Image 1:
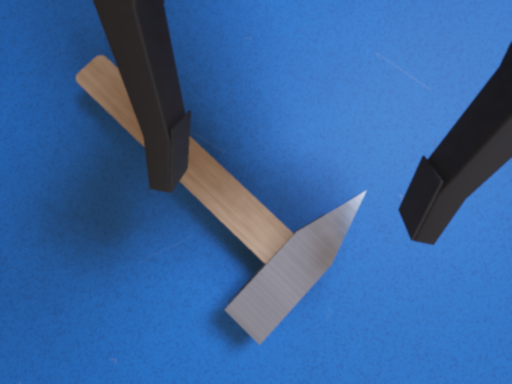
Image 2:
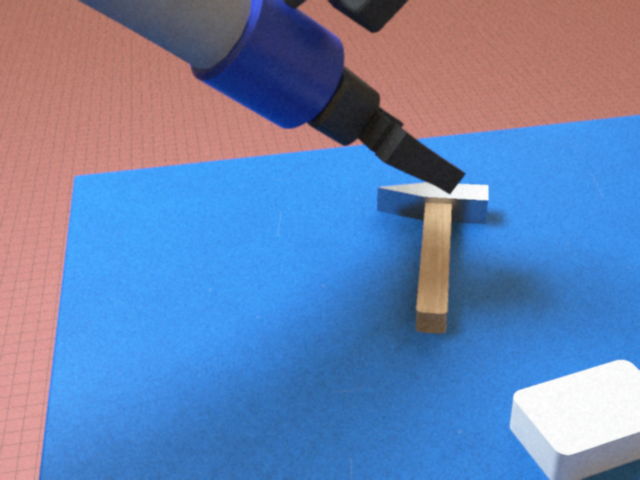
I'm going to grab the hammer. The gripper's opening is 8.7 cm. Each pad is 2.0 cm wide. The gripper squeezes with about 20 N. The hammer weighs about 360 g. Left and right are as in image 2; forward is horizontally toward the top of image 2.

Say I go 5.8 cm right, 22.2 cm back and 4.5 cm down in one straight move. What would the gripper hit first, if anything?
The bar of soap
